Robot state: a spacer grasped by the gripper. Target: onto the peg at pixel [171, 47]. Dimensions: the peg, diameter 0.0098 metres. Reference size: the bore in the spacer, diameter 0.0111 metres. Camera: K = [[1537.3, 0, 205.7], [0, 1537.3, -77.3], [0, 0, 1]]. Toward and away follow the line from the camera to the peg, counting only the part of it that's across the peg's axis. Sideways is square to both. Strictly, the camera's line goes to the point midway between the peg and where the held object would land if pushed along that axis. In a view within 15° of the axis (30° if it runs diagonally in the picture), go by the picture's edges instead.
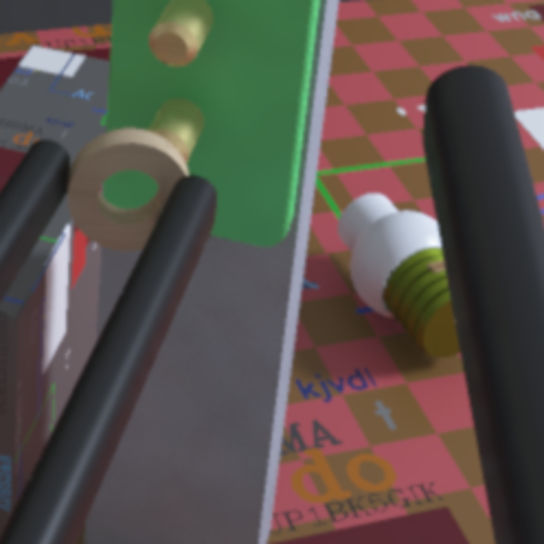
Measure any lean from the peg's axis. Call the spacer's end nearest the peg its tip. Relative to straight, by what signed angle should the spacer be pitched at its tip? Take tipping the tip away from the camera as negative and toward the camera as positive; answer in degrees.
+13°
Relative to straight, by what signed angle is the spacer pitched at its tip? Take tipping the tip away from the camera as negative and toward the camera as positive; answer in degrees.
-13°
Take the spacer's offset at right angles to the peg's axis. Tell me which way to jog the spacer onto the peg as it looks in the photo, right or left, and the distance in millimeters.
Left, 5 millimeters
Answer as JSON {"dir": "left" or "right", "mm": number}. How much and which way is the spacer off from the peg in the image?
{"dir": "right", "mm": 5}
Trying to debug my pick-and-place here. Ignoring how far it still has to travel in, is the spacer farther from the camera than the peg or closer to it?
Farther
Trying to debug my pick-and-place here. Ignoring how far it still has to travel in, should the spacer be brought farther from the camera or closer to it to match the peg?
Closer
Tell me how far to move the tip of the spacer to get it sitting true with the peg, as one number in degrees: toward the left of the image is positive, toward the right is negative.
-15°
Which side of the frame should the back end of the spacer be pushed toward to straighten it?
Left
